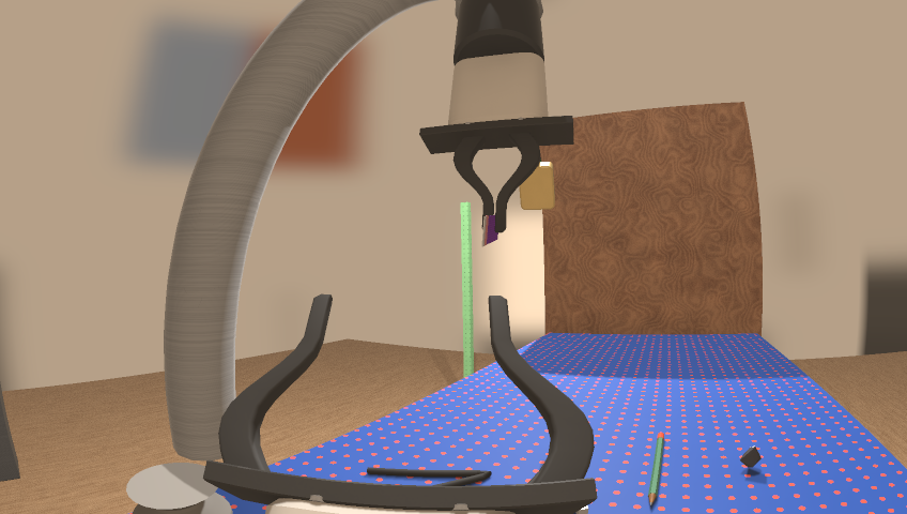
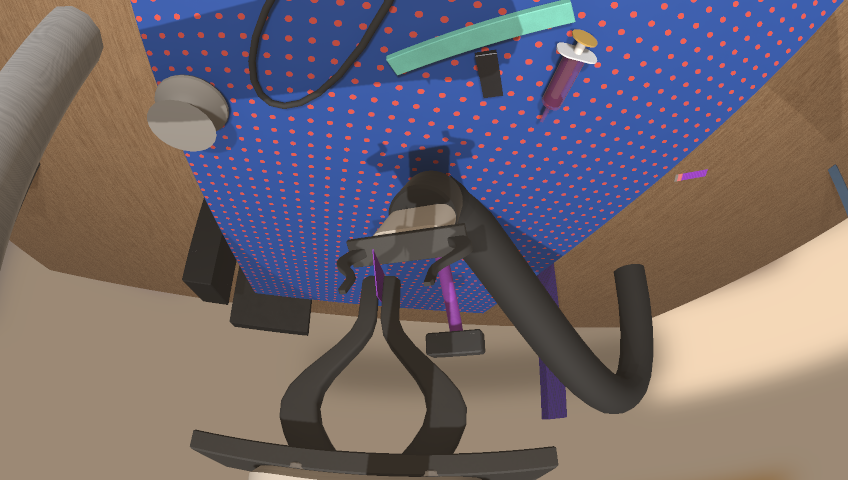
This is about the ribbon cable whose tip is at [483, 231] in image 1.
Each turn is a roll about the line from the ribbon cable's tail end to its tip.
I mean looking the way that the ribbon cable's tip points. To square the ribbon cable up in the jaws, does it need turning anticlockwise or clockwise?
Clockwise
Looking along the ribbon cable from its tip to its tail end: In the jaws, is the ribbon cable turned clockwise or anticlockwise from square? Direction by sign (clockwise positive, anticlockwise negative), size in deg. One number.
7
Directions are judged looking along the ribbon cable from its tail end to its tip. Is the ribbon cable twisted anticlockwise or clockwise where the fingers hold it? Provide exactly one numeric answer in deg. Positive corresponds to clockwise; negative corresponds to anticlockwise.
-7
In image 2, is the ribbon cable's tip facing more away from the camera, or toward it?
Away
